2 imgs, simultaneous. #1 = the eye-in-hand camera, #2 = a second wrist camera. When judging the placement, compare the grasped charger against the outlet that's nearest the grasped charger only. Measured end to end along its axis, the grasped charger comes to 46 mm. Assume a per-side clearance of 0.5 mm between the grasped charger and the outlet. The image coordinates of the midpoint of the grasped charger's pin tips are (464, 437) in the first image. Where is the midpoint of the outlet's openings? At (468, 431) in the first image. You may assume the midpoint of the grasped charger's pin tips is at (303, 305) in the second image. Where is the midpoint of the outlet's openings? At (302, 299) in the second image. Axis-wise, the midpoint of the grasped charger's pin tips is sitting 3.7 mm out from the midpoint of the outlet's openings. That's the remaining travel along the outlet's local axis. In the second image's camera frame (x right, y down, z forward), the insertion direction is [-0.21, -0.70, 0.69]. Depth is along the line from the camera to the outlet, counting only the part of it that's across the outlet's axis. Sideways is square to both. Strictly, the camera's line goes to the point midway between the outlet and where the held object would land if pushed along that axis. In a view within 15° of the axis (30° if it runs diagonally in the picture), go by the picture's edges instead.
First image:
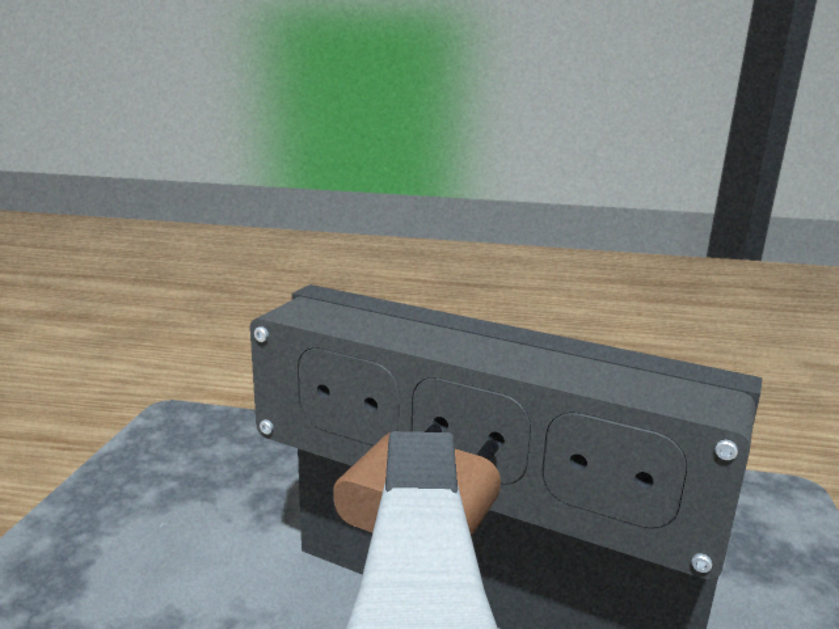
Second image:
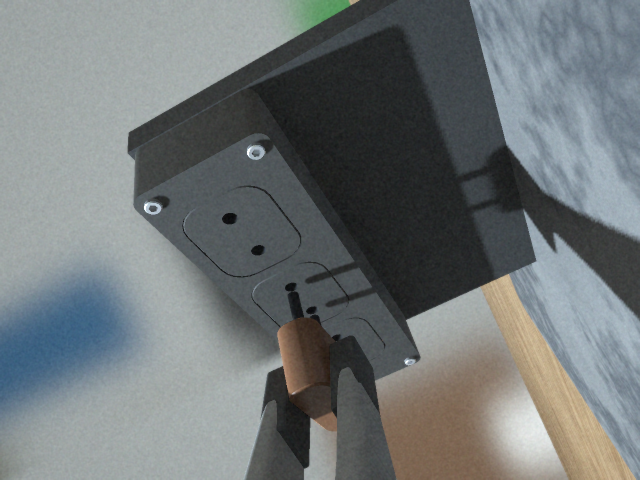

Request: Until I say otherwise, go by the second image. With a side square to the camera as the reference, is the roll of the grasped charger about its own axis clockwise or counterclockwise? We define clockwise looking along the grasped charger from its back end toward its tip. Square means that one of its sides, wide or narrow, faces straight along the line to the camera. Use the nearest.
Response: Counterclockwise
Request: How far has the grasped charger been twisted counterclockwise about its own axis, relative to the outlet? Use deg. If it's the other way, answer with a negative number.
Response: 0
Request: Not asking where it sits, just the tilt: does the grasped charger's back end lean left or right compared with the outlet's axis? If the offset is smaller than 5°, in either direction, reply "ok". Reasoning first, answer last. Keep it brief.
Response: Tip at (303, 305)
30 mm back along its center line: (319, 370)
If it were straight, that would be at (319, 370)
The difference has a component of 0.1 px left
At about 2.77 px/mm, that's 0.1 / 2.77 = 0.0 mm
Its back end leans asin(0.0 / 30) = 0° that way
Answer: ok
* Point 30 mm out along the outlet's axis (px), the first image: (426, 480)
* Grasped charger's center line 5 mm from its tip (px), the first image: (457, 444)
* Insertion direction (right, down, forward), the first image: [0.45, -0.32, 0.84]
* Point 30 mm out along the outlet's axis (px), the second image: (317, 362)
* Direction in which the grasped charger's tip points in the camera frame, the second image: [-0.21, -0.70, 0.69]
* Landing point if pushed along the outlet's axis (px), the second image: (301, 298)
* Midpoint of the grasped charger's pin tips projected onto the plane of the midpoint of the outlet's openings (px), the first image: (468, 431)
